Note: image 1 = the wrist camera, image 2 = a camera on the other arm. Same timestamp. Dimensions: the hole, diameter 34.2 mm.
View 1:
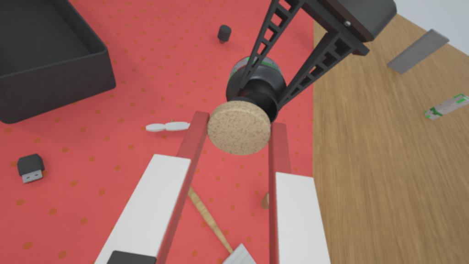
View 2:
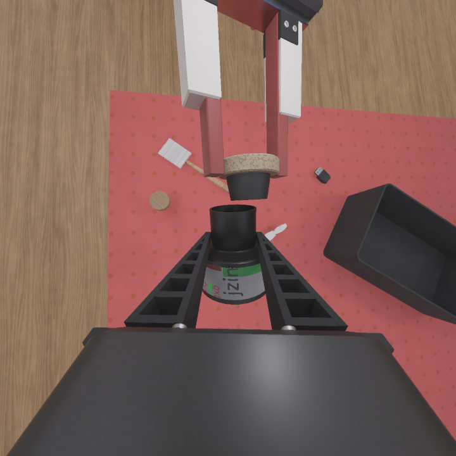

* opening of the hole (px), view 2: x=232, y=207
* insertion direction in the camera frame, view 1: [0.05, -0.59, 0.81]
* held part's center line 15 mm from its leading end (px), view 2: x=248, y=180
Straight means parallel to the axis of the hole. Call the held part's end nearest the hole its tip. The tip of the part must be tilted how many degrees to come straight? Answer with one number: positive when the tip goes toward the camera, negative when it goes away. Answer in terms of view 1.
-7°
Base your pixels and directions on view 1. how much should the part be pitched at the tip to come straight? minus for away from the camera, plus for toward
-7°
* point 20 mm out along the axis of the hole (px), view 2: x=232, y=181
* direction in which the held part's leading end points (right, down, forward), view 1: [0.11, -0.68, 0.73]
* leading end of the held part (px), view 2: x=248, y=199
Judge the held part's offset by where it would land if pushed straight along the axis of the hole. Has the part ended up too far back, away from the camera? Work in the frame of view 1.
No
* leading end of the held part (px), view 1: x=241, y=111
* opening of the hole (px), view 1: x=257, y=111
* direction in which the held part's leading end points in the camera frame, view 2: [0.05, 0.99, 0.15]
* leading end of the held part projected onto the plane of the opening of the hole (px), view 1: x=241, y=108
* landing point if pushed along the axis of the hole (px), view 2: x=248, y=206
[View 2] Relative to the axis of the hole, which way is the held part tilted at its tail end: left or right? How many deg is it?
1 deg left
